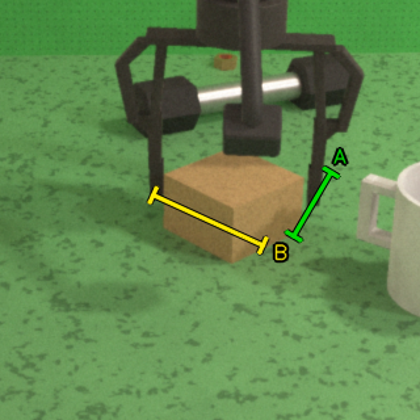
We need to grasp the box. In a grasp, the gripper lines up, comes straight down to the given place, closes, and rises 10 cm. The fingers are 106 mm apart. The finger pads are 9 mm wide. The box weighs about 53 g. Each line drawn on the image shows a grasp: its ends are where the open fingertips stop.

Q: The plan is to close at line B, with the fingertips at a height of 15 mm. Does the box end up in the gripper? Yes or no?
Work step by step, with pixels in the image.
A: Open fingertips: [153, 195] and [262, 245]
Way in: clear.
The fingers overlap it by 28 mm from their tips.
Width at the pads: 70 mm
Once gripped, the pads press on it about 5° from head-on.
Weight: about 53 g
Center of mass: [233, 202], 23 mm horizontally from the middle of where it's gripped
The pads can hold that.
Answer: Yes
